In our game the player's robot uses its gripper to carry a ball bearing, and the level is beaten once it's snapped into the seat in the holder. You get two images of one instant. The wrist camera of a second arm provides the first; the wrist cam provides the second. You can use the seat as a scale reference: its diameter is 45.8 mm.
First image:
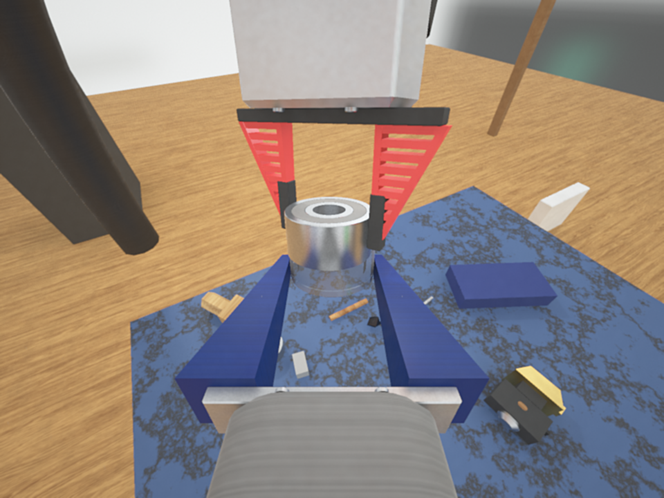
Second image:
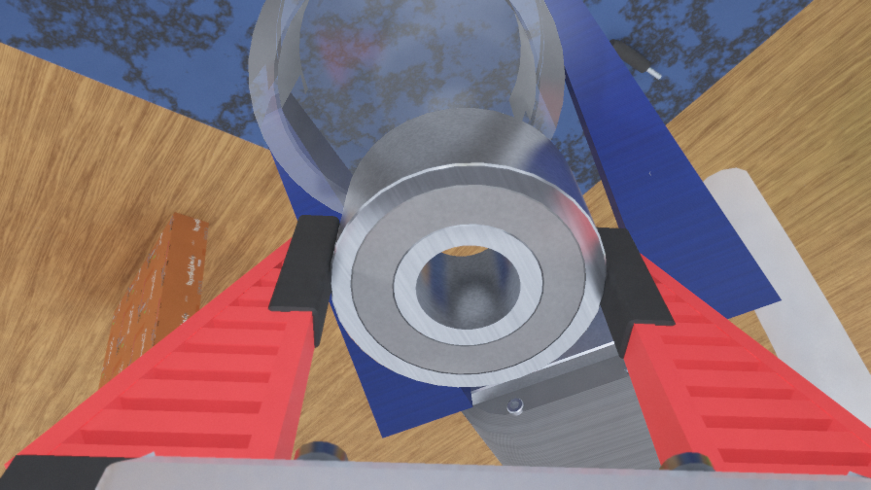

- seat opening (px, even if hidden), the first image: (331, 234)
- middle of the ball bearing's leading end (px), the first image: (329, 248)
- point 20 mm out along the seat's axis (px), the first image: (331, 204)
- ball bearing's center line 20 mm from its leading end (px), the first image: (329, 214)
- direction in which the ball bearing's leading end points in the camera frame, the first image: [0.00, 0.89, 0.46]
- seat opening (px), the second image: (407, 95)
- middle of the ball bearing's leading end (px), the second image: (461, 219)
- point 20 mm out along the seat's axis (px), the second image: (403, 140)
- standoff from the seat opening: 3 mm
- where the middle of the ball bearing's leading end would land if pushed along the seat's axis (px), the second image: (461, 211)
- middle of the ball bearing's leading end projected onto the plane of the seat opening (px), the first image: (329, 253)

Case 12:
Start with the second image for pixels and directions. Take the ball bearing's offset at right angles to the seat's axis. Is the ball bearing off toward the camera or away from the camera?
away from the camera

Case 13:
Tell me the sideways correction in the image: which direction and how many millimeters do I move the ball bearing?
Left, 10 mm

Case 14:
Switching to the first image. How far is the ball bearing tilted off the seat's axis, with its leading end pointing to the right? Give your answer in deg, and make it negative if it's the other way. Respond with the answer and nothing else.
0
